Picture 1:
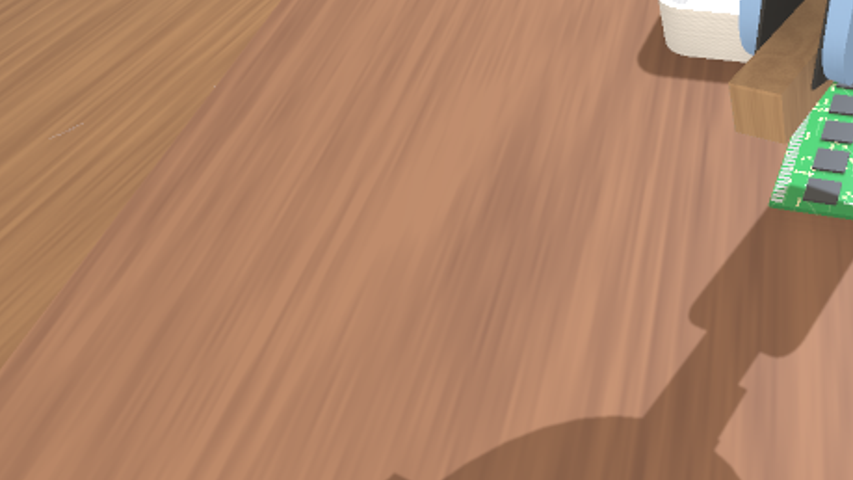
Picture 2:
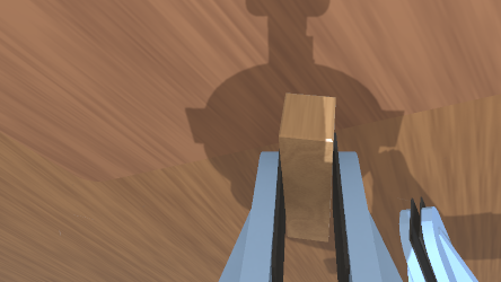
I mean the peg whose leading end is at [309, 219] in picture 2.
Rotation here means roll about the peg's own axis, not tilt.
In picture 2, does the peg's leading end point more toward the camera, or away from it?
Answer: Away
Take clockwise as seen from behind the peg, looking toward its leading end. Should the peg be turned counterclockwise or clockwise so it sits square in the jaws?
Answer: Counterclockwise
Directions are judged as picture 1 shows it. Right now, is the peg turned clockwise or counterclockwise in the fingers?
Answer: Counterclockwise
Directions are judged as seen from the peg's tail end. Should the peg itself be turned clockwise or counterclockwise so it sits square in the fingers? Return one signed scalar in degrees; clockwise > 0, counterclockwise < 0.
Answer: -6
